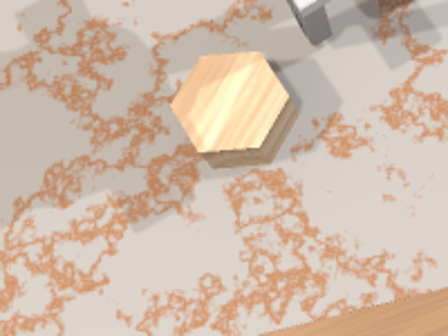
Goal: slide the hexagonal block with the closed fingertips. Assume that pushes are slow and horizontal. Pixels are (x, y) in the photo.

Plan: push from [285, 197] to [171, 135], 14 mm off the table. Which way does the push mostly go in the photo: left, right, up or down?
left

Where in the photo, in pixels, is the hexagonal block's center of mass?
[236, 110]

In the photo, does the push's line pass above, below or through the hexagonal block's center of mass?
Below it

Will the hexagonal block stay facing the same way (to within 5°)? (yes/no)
no
